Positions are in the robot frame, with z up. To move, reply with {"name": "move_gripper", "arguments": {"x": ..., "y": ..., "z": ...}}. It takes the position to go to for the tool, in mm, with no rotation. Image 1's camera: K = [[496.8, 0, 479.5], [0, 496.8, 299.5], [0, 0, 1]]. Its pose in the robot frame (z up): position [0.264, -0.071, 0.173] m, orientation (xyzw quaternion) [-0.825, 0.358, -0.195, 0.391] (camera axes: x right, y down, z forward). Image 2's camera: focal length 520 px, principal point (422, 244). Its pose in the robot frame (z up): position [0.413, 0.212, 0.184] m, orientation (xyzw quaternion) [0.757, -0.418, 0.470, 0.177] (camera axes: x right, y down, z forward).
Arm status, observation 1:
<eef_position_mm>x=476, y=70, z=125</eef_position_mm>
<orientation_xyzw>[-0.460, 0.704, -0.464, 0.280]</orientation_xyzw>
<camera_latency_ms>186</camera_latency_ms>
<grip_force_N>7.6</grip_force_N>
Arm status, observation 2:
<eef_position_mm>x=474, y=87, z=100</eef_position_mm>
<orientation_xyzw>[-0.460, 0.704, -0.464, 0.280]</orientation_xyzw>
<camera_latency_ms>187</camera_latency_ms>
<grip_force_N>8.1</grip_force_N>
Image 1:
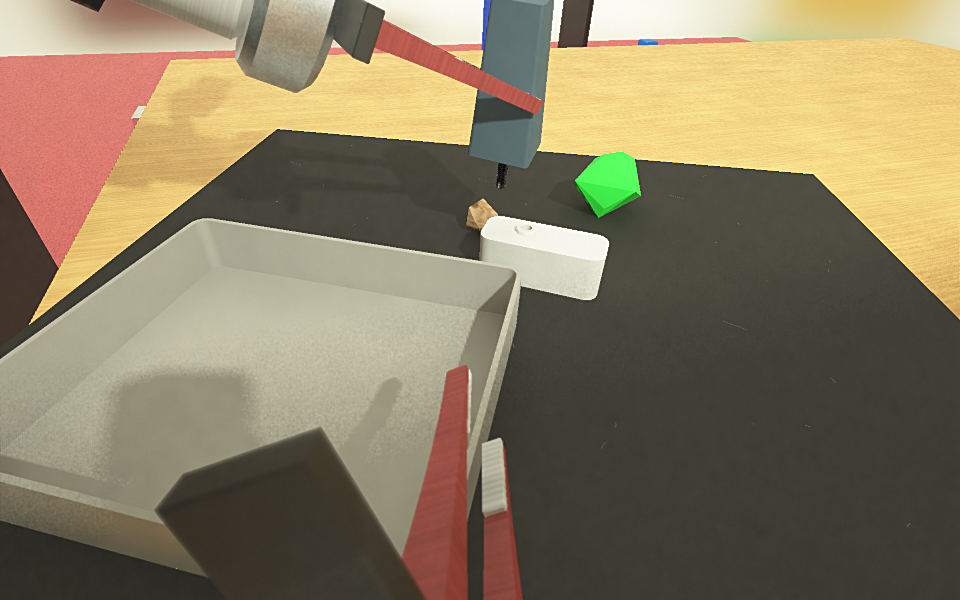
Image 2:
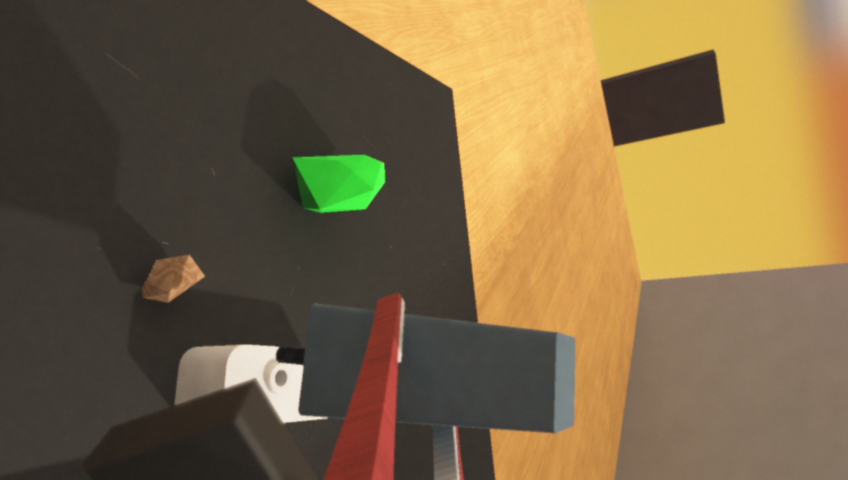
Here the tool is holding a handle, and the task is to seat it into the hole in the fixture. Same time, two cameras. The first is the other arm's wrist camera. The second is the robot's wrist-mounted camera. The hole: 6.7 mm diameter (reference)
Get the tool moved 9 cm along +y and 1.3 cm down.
{"name": "move_gripper", "arguments": {"x": 474, "y": 177, "z": 87}}

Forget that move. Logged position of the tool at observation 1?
x=476, y=70, z=125

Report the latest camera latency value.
187 ms

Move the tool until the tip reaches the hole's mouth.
{"name": "move_gripper", "arguments": {"x": 475, "y": 66, "z": 81}}
